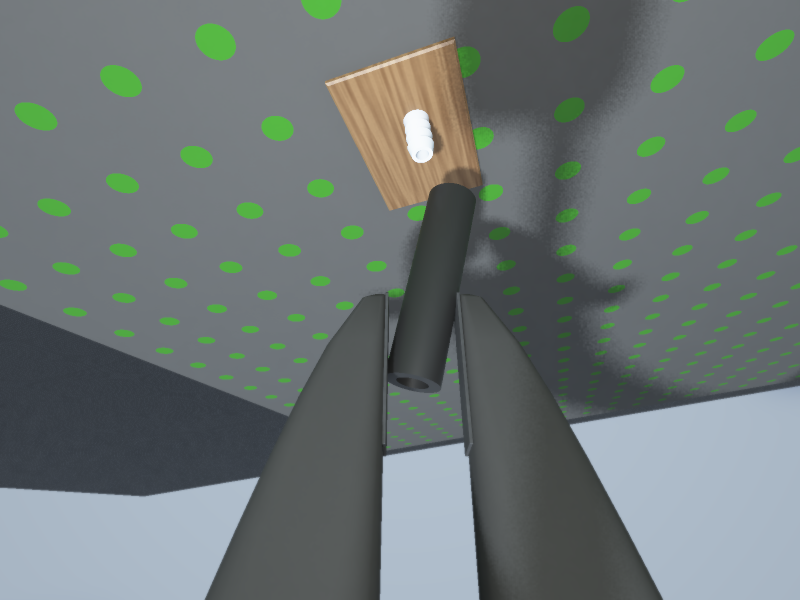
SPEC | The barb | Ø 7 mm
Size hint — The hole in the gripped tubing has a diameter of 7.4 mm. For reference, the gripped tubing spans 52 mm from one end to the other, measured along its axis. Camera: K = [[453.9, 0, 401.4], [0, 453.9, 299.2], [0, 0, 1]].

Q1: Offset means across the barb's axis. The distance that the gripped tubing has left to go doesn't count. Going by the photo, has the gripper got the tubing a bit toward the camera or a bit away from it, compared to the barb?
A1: A bit away from the camera, 11 mm.
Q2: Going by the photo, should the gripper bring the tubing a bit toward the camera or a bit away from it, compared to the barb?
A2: A bit toward the camera, 11 mm.
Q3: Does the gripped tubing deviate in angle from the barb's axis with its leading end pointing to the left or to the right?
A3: Right
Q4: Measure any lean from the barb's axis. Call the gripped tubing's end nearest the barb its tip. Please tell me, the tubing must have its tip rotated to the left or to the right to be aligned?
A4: To the left.
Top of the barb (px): (422,154)
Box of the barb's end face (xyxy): [411, 146, 432, 162]
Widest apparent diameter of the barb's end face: 21 px
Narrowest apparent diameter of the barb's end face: 16 px
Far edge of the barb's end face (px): (424,162)
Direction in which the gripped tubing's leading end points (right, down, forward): [0.22, -0.88, 0.43]
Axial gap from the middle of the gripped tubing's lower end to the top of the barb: 7 mm
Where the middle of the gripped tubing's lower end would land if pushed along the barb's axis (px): (448,179)
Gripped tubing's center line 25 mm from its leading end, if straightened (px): (468,277)
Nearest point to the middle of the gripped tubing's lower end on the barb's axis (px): (425,174)
